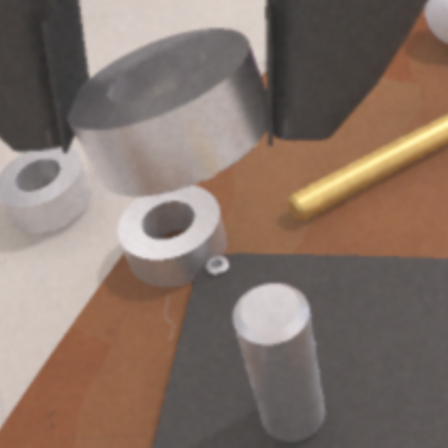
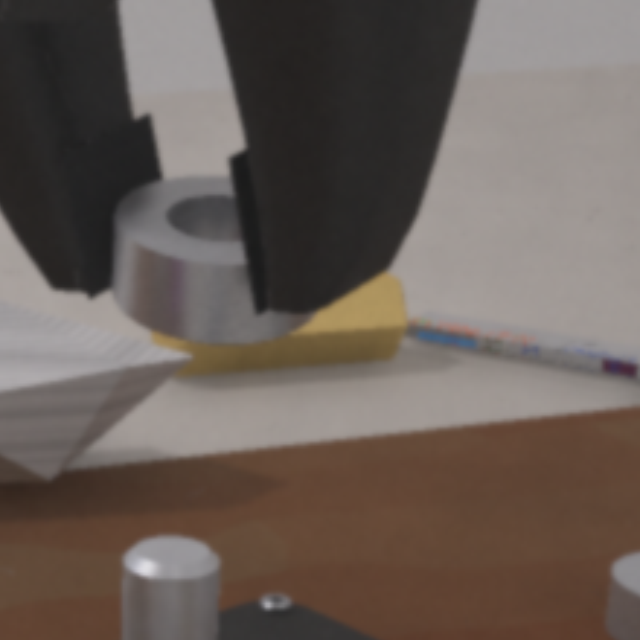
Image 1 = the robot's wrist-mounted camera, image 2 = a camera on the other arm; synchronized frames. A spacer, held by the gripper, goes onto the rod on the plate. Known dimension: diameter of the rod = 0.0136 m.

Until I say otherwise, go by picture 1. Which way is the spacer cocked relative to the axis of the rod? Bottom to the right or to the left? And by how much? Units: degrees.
right, 8°
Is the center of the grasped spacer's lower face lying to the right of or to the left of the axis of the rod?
left
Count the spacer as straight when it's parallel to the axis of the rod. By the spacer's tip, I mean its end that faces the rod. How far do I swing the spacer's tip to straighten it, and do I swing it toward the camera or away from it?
10°, away from the camera
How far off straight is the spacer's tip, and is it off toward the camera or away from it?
10°, toward the camera
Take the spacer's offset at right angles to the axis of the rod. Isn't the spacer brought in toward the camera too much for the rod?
No
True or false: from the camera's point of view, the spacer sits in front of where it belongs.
False
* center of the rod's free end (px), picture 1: [269, 307]
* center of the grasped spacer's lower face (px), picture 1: [183, 140]
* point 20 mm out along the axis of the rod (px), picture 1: [252, 228]
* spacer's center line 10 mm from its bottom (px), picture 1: [158, 81]
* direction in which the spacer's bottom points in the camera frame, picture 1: [0.26, 0.67, 0.70]
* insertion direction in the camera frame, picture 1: [0.08, 0.58, 0.81]
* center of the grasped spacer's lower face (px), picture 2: [215, 296]
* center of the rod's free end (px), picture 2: [171, 550]
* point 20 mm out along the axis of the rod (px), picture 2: [175, 414]
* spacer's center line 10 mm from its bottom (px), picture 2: [221, 225]
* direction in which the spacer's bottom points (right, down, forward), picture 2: [-0.02, 0.83, 0.55]
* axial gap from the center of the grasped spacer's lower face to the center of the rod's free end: 0.038 m
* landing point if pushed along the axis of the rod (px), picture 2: [205, 567]
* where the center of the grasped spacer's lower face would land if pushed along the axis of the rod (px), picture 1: [229, 305]
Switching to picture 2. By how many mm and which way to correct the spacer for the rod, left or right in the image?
5 mm left
